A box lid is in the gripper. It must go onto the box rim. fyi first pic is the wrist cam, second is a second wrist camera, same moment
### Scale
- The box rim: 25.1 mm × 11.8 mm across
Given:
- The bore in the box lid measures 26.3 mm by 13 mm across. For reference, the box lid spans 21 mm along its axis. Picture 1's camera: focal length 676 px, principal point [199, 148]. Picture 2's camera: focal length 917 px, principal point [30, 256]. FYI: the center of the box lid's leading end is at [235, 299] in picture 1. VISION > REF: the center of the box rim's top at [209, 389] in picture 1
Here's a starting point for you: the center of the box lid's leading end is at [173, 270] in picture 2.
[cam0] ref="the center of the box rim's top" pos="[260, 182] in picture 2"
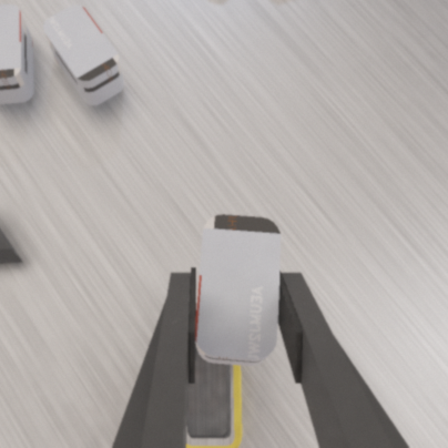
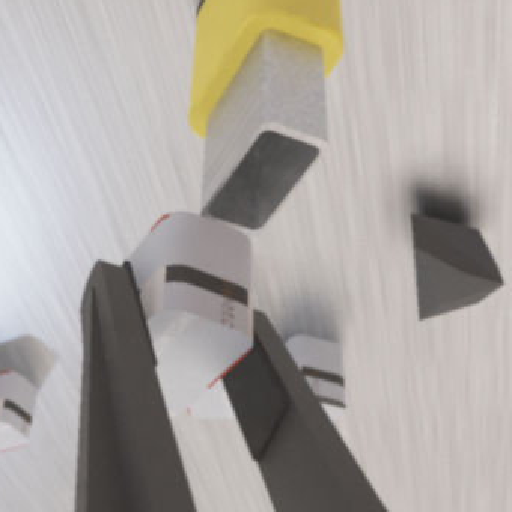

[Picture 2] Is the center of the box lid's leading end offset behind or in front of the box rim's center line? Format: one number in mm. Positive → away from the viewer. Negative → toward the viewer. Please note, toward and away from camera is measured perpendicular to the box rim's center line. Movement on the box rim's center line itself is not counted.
+16.3

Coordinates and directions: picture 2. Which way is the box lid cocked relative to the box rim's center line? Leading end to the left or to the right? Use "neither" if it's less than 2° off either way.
neither

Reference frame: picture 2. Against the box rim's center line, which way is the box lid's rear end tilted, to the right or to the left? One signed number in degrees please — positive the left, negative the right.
-0.9

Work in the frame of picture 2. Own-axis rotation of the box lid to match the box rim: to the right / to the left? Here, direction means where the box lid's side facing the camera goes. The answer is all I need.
left

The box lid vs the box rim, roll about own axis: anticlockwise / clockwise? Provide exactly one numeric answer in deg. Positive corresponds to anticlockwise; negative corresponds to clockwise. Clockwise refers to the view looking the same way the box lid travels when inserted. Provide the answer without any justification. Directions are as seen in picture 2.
-4.6

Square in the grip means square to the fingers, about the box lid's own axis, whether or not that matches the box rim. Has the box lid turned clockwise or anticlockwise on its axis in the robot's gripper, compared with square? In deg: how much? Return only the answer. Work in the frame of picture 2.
clockwise, 4.6°

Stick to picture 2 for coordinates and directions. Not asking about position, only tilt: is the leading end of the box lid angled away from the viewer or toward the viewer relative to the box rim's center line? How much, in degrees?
toward, 0.7°

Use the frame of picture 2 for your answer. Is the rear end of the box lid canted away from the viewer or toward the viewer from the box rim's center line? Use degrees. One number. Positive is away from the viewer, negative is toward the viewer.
+0.7
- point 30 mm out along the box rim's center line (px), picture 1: [212, 384]
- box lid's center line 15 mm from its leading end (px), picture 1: [237, 288]
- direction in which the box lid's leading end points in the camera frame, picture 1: [0.01, 0.37, 0.93]
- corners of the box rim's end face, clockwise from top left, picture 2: [264, 119], [333, 143], [257, 238], [196, 218]
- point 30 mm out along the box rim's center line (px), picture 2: [259, 326]
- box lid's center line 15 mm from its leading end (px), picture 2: [168, 339]
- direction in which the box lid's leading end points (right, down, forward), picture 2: [0.15, -0.76, 0.63]
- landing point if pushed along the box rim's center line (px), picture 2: [175, 244]
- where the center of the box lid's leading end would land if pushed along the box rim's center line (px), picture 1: [233, 303]

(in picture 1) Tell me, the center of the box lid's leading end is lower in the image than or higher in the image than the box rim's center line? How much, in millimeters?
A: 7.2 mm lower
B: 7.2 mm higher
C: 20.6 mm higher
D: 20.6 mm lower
C

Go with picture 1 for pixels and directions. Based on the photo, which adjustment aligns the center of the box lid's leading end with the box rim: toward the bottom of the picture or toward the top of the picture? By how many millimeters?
down, 20.6 mm
